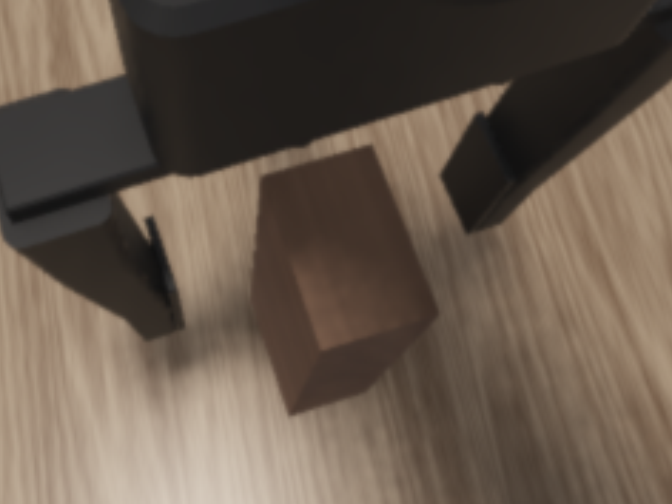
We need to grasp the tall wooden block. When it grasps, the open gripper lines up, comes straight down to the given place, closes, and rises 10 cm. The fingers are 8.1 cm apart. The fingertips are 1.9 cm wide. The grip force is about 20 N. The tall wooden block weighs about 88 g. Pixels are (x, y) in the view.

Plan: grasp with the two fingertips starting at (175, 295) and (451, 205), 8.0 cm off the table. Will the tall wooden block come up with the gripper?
Yes
